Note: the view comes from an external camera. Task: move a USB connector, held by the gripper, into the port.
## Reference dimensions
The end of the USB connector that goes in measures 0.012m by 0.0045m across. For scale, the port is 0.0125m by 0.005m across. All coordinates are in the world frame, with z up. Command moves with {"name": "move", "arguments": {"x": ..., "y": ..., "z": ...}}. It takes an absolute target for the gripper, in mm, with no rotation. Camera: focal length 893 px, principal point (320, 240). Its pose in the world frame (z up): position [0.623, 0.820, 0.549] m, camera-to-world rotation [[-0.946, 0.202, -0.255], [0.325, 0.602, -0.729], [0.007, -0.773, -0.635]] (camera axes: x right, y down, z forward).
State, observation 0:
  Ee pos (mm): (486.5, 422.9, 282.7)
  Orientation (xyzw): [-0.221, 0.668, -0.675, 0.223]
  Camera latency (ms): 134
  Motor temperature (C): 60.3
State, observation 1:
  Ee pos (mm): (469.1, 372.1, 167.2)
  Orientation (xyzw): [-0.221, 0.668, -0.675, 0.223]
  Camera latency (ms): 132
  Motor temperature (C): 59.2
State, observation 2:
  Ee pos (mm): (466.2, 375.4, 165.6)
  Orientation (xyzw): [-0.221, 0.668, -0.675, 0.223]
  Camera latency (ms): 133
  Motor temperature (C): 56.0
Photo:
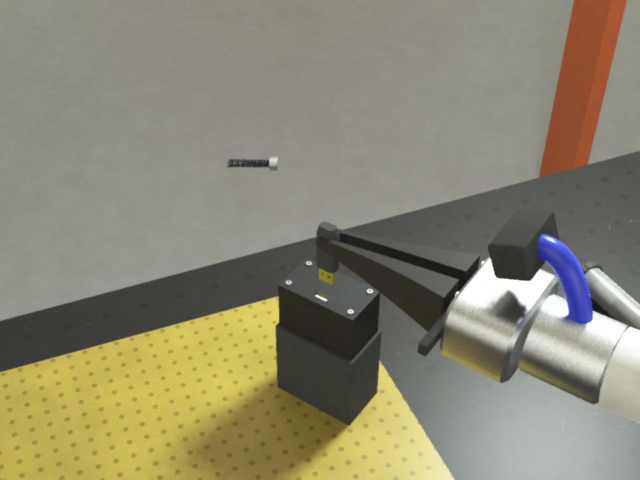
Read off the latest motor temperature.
56.0 C
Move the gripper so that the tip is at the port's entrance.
{"name": "move", "arguments": {"x": 469.2, "y": 372.4, "z": 148.3}}
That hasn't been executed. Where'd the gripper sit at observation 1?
(469.1, 372.1, 167.2)
